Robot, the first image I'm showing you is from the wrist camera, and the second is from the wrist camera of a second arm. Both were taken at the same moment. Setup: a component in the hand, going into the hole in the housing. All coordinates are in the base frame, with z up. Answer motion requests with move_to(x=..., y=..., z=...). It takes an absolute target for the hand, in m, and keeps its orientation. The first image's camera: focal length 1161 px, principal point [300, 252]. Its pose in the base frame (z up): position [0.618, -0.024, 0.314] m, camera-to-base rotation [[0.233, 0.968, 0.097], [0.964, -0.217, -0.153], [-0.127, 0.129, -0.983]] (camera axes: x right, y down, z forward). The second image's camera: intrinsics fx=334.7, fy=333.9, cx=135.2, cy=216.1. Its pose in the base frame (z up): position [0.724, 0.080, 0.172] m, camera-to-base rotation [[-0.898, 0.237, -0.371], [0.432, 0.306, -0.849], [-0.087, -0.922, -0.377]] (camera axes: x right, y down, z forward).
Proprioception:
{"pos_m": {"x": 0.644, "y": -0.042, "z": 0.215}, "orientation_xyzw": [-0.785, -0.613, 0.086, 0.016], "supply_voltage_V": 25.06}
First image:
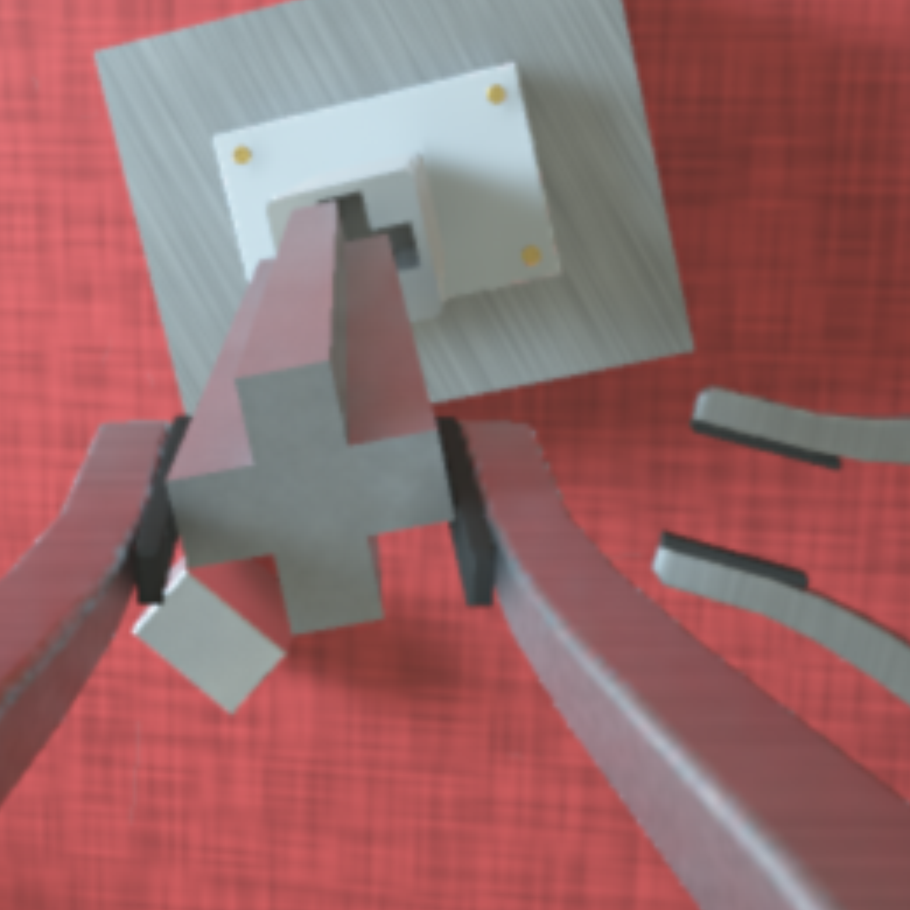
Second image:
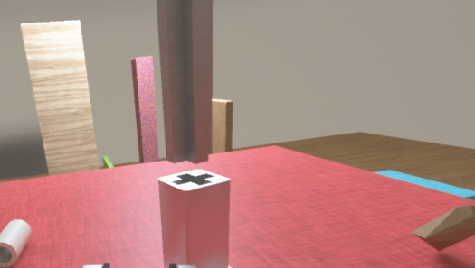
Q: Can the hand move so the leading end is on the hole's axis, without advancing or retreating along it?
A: move_to(x=0.644, y=-0.039, z=0.215)
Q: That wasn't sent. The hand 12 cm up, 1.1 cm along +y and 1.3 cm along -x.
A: move_to(x=0.631, y=-0.031, z=0.335)
